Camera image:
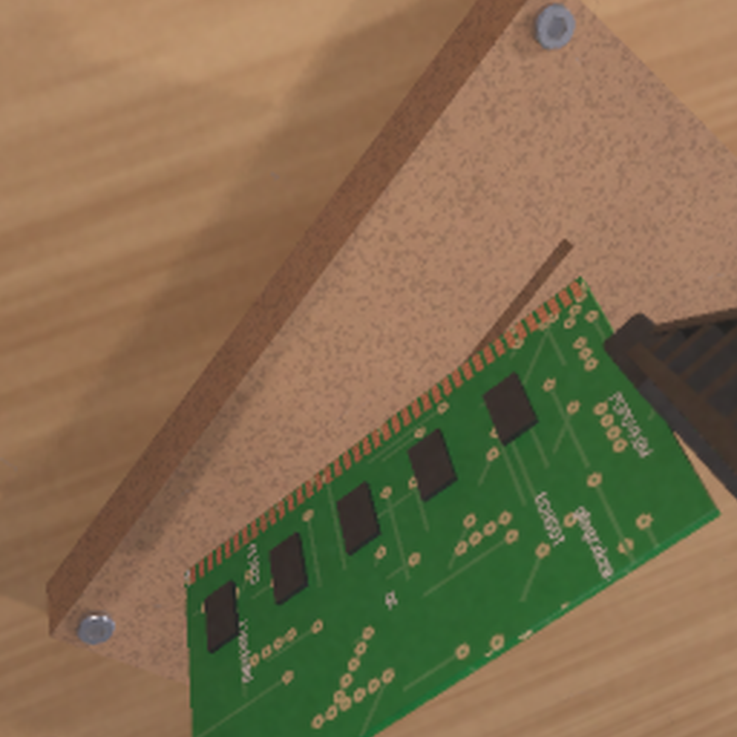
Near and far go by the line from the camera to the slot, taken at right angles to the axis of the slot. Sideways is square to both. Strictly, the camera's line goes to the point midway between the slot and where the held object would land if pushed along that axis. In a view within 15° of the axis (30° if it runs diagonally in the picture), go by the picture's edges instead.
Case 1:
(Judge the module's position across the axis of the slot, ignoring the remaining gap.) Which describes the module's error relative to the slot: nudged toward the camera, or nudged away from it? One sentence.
It's nudged toward the camera.
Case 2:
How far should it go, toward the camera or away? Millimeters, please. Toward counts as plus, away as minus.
-13 mm
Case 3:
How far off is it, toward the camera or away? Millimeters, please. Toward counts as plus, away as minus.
+13 mm
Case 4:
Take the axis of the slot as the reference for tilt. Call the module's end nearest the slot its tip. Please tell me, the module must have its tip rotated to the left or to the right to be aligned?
To the left.
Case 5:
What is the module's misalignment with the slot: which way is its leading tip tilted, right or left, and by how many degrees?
Right, 10 degrees
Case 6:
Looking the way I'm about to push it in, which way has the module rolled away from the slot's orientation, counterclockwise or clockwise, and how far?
Clockwise, 9°.
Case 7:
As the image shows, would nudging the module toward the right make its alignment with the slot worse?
No
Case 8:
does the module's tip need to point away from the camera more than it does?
yes
